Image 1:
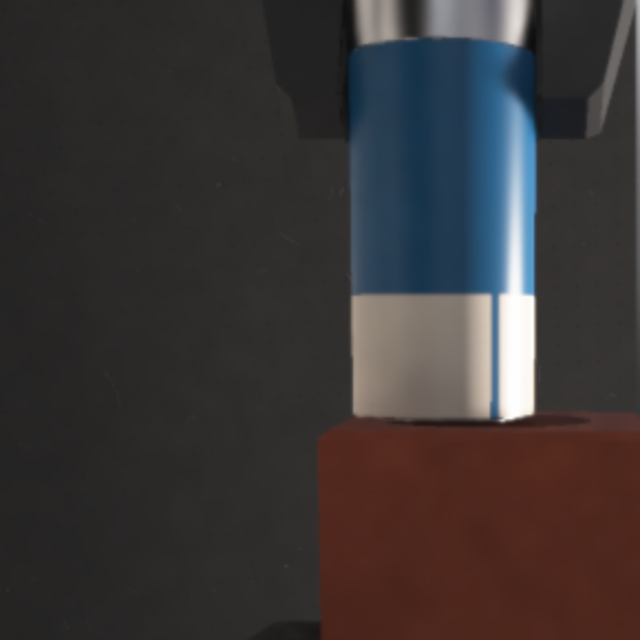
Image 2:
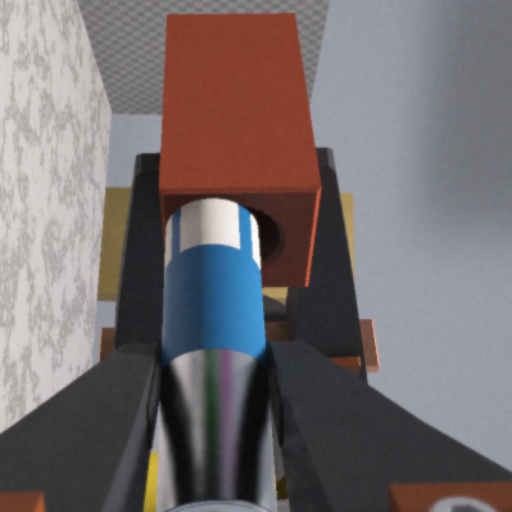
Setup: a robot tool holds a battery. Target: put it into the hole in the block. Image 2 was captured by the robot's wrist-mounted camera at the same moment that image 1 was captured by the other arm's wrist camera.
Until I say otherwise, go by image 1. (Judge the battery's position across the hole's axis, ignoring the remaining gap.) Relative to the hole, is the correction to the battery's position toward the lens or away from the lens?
Toward the lens

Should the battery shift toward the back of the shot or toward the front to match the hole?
Toward the front

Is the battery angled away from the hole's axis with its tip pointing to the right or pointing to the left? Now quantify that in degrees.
0 degrees
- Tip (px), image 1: [443, 416]
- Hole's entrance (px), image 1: [487, 419]
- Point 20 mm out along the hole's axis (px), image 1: [487, 240]
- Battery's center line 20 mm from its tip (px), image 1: [442, 241]
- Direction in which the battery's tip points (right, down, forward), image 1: [0.00, 0.99, 0.15]
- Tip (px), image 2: [211, 231]
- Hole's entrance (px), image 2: [234, 242]
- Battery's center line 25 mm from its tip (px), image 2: [213, 317]
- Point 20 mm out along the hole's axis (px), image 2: [237, 310]
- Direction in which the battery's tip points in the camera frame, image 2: [-0.02, -0.77, 0.63]
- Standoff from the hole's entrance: 0 mm
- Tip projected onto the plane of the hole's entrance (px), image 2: [211, 230]
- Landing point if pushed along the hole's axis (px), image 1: [443, 417]

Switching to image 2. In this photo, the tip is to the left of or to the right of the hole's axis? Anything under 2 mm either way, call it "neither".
Left

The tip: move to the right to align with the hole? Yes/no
Yes
